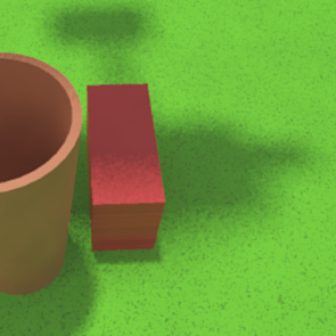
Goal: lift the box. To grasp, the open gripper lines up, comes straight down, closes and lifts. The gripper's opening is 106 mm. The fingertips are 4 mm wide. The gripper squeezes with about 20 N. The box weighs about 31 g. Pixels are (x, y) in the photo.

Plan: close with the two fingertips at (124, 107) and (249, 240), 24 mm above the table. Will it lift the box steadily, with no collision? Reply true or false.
false
